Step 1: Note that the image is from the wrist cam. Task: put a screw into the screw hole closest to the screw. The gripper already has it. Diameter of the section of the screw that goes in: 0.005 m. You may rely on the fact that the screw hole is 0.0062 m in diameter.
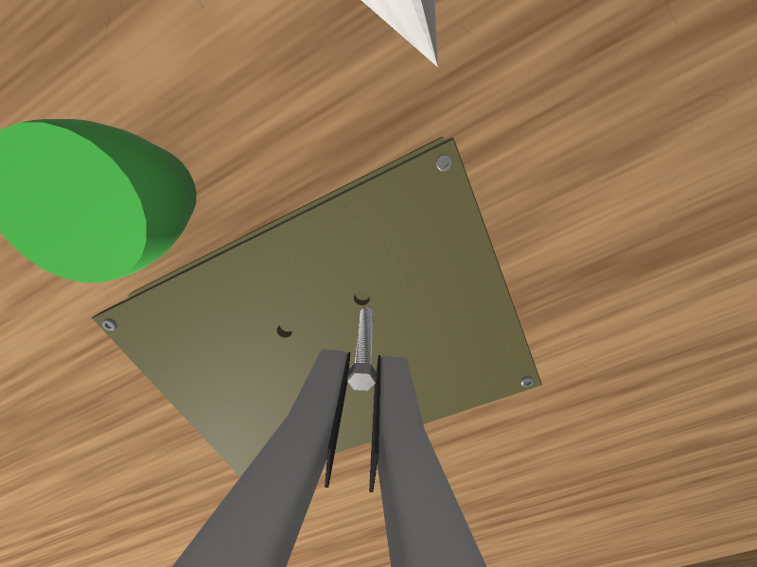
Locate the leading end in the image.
[367, 311]

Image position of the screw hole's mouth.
[361, 298]

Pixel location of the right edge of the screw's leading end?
[373, 312]

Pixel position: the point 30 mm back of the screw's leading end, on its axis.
[362, 373]

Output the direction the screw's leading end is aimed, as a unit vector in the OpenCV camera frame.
[0.02, -0.53, 0.85]

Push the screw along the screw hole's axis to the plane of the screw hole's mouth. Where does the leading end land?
[367, 302]

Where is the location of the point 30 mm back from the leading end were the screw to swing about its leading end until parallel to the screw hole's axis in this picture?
[361, 362]

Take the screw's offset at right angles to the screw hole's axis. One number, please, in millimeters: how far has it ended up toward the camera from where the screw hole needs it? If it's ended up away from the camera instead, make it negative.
-2 mm

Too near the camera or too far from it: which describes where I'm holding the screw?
Too far from it.

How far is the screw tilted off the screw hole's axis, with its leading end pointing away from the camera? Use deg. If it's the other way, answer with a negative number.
-7.9

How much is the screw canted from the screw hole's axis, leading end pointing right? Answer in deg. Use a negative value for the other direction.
-1.0
